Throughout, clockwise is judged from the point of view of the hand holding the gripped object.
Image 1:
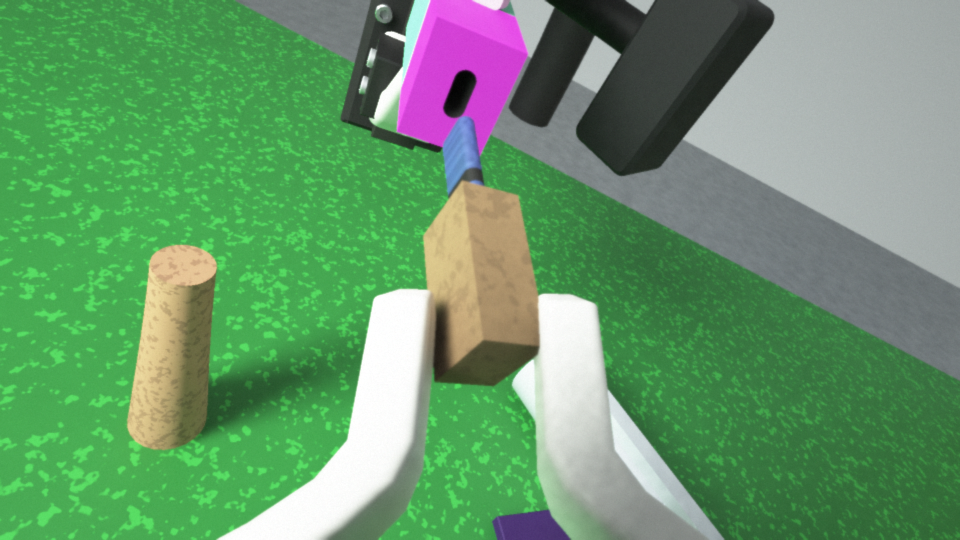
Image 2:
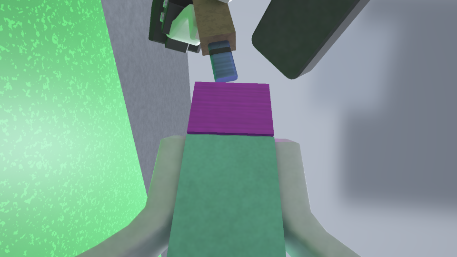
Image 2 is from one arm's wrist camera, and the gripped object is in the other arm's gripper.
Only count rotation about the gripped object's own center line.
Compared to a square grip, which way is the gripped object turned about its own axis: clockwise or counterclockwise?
clockwise

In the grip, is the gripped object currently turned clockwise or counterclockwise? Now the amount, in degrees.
28° clockwise
